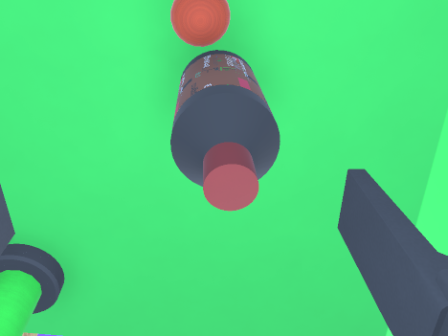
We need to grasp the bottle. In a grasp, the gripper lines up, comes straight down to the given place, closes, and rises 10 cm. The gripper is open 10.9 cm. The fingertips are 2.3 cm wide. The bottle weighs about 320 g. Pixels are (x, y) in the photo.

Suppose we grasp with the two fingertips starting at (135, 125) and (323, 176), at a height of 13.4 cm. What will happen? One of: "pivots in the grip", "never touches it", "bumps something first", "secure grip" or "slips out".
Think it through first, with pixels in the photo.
Way in: clear.
The fingers overlap it by 2.4 cm from their tips.
Width at the pads: 2.7 cm
Once gripped, the pads press on it head-on.
Weight: about 320 g
Center of mass: (221, 115), 0.6 cm horizontally from the middle of where it's gripped
The pads can hold that.
Answer: secure grip
